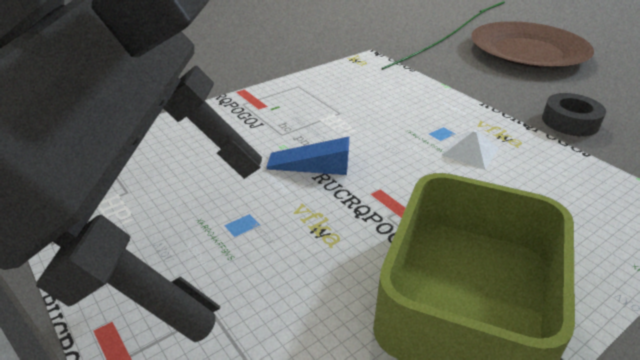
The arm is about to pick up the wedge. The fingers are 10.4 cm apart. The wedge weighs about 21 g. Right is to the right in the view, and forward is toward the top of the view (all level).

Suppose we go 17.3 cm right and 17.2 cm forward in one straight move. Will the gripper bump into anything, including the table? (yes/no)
no
